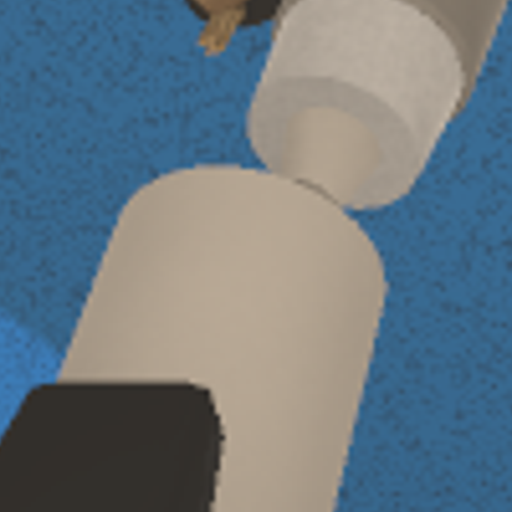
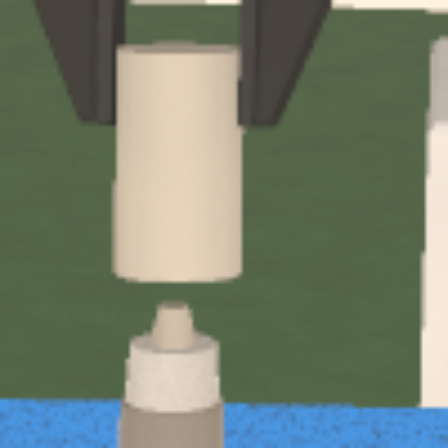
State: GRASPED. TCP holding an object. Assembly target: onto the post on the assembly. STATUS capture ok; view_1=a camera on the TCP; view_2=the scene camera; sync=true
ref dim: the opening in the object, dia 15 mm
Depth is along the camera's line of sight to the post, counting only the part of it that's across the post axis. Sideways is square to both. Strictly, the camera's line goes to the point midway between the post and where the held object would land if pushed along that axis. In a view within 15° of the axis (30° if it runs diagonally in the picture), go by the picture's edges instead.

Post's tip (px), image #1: x=306, y=202
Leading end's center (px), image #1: x=249, y=265
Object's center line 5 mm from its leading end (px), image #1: x=232, y=321
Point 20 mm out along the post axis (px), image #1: x=205, y=434
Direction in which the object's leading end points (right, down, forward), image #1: [0.10, -0.71, 0.70]
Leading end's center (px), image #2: x=178, y=274
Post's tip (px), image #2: x=173, y=305
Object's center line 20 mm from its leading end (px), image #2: x=179, y=138
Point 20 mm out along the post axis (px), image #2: x=176, y=173
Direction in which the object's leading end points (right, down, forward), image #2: [-0.02, 1.00, 0.09]
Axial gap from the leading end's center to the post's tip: 5.4 mm
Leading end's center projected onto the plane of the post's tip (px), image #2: x=177, y=309
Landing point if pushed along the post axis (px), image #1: x=276, y=207
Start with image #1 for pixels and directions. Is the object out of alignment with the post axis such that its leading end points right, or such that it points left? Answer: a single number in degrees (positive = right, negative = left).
-5.1
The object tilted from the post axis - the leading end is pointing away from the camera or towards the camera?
Away
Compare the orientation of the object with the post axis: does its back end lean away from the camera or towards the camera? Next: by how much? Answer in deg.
4.1° towards
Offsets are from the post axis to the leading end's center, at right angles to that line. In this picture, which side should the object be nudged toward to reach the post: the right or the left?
It should be nudged toward the right.
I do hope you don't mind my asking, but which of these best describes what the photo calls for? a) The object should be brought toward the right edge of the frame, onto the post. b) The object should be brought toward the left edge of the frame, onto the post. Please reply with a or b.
a
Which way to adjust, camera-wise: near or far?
Near.
